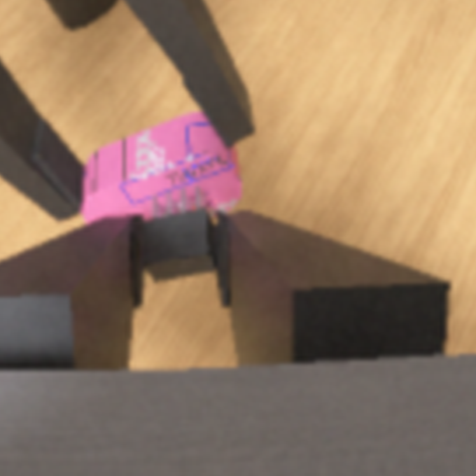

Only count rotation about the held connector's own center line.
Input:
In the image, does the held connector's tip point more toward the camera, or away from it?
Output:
Away
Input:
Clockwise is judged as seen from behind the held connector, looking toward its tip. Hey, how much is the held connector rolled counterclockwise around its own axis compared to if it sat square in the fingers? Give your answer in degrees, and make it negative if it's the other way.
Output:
18
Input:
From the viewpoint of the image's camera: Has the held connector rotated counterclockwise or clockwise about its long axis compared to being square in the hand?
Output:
Counterclockwise
